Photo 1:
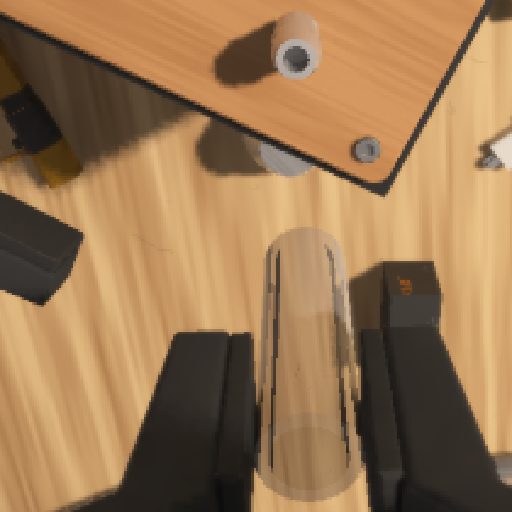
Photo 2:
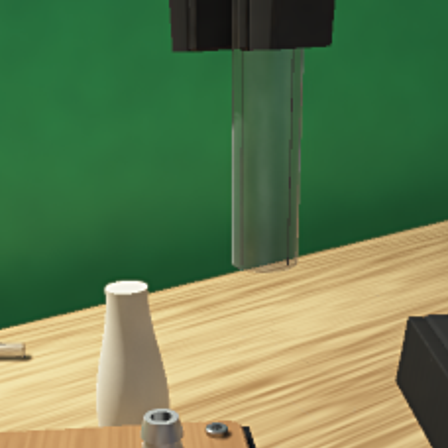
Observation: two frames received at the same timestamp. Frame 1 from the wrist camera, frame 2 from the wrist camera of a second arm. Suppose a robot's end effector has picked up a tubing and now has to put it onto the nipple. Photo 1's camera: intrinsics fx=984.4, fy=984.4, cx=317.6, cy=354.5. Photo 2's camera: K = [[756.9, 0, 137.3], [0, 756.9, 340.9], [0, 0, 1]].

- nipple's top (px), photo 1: [296, 59]
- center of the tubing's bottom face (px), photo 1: [304, 262]
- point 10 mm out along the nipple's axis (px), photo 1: [296, 79]
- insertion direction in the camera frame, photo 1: [-0.02, -0.52, 0.85]
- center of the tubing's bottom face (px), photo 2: [264, 264]
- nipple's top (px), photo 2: [161, 416]
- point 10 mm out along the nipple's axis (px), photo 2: [158, 361]
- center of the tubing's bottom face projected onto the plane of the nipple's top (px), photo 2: [262, 385]
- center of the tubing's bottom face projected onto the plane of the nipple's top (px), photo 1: [303, 198]
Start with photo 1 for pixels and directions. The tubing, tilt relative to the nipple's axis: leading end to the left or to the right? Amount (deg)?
0°
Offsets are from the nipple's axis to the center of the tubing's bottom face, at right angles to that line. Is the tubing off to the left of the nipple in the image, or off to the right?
It's off to the right.
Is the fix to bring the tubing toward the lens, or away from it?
Toward the lens, 21.0 mm.
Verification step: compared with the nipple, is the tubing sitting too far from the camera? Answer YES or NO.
YES
